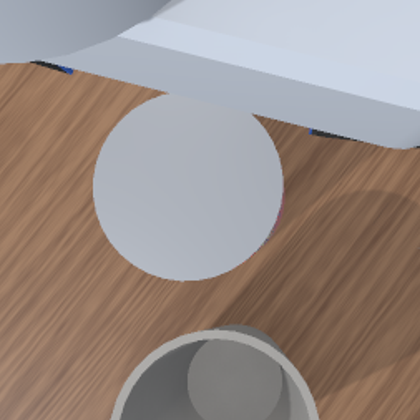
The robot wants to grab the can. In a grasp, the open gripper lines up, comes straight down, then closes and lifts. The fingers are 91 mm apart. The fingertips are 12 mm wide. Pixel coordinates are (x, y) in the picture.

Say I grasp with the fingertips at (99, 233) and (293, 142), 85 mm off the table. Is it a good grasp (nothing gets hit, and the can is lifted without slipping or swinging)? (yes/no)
yes
